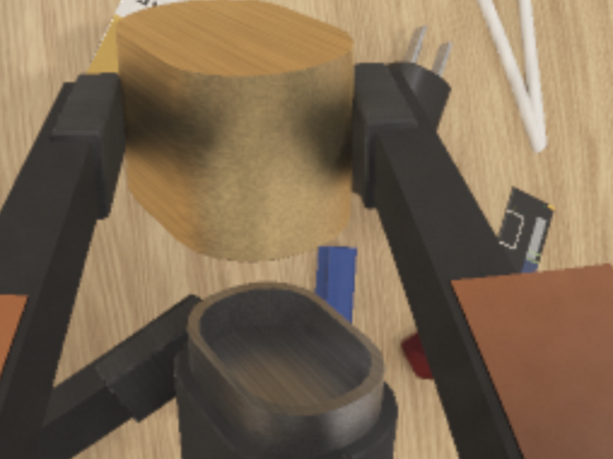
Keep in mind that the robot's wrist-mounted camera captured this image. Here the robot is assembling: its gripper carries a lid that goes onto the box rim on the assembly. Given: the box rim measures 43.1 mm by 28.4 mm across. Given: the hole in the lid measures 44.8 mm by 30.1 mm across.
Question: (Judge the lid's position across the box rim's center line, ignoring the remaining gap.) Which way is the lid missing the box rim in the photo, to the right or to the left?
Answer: It's missing it to the left.
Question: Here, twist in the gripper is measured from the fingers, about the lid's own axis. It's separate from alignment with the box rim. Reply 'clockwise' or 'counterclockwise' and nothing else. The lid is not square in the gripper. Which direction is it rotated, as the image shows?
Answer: counterclockwise
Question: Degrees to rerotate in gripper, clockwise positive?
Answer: +29.2°
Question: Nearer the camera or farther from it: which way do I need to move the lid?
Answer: Nearer the camera.
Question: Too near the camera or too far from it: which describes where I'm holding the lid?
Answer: Too far from it.
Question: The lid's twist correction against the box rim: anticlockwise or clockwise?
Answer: The twist correction is clockwise.
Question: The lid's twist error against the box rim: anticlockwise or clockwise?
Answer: The twist error is anticlockwise.
